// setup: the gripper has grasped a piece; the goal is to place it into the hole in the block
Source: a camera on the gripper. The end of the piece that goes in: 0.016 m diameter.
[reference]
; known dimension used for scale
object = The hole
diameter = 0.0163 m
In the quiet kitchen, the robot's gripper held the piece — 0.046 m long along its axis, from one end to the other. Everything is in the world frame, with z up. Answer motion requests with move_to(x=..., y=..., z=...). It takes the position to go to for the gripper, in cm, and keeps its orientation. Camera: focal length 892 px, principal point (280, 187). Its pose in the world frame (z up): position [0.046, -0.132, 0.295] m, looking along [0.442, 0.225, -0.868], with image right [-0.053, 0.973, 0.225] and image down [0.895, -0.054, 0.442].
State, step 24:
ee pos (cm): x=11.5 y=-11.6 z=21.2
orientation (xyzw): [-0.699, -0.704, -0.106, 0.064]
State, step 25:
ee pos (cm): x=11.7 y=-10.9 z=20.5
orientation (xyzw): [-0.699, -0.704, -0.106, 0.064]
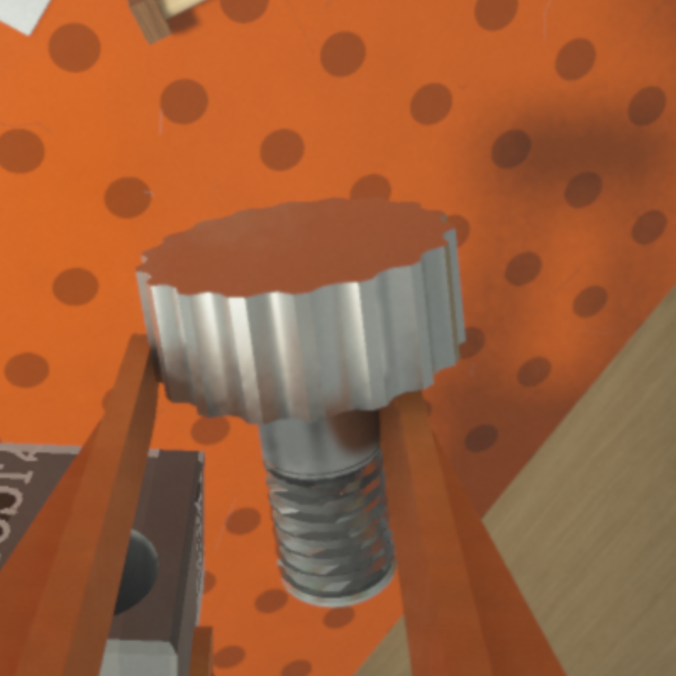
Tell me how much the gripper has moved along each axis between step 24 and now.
x=0.2 y=0.7 z=-0.7

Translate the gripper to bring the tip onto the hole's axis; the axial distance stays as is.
move_to(x=11.7, y=-14.0, z=19.7)

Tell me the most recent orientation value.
[-0.699, -0.704, -0.106, 0.064]
